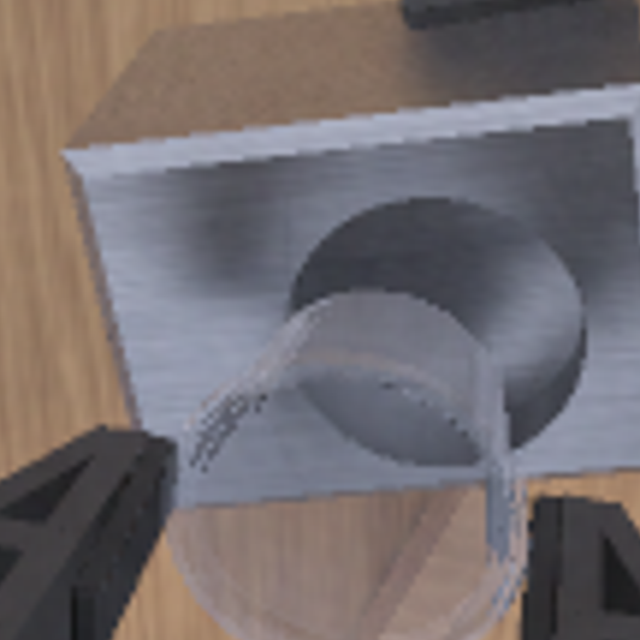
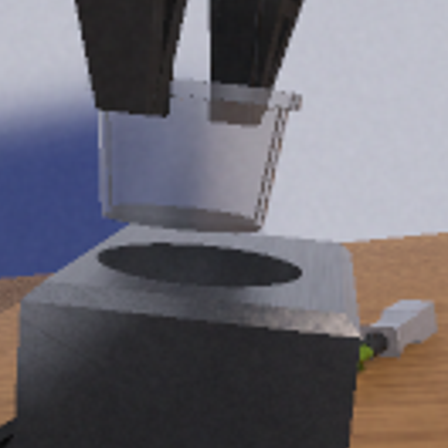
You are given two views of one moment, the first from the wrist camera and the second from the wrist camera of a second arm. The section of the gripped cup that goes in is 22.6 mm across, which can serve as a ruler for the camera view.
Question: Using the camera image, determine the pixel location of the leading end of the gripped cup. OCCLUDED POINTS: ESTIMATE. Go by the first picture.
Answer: (379, 404)
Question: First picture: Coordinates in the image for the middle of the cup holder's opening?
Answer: (435, 337)
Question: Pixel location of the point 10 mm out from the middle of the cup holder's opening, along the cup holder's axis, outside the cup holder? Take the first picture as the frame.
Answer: (426, 394)
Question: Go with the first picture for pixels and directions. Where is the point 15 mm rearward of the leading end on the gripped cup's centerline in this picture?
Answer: (351, 499)
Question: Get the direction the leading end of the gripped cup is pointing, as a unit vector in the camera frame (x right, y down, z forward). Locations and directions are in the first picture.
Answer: [0.12, -0.37, 0.92]
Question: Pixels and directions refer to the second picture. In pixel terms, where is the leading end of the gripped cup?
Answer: (182, 220)
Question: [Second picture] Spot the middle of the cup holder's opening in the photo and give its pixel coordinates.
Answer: (200, 263)
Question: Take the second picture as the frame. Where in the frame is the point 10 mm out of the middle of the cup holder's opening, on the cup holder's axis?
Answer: (206, 190)
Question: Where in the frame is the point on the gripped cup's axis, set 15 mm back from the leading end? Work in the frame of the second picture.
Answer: (192, 113)
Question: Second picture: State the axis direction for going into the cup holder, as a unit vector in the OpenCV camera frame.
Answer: [-0.09, 0.98, 0.18]
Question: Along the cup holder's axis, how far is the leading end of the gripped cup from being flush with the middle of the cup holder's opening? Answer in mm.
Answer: 4.7 mm
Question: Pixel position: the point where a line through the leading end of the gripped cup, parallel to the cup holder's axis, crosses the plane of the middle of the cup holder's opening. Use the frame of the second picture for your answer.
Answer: (180, 253)
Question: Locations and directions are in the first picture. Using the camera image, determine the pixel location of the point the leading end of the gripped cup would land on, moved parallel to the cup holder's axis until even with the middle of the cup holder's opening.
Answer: (385, 377)
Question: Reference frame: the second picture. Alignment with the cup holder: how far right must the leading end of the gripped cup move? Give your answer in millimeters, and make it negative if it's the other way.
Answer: 2.9
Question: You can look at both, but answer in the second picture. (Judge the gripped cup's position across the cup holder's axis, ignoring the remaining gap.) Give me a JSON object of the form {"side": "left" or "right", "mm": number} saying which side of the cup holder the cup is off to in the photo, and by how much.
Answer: {"side": "left", "mm": 2.9}
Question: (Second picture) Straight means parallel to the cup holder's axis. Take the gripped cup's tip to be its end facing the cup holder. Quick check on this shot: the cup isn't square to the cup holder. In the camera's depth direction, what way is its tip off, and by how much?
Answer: Toward the camera, 3°
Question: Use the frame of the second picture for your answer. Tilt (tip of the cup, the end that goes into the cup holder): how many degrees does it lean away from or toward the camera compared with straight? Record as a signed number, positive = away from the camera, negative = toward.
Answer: -3°
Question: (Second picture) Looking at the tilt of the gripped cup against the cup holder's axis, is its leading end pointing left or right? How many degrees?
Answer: left, 1 degree
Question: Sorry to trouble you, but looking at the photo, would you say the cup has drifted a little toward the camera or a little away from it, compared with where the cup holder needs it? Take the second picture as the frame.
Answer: away
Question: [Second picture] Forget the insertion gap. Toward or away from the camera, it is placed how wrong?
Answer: Too far away from the camera
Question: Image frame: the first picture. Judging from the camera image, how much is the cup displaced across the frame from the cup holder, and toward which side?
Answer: 3.9 mm toward the left
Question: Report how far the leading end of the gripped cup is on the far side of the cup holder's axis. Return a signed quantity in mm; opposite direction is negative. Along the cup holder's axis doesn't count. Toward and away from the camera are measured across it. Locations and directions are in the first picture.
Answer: 5.0
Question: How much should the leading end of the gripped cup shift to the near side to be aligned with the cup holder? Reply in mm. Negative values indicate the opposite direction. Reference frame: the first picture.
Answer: 5.0
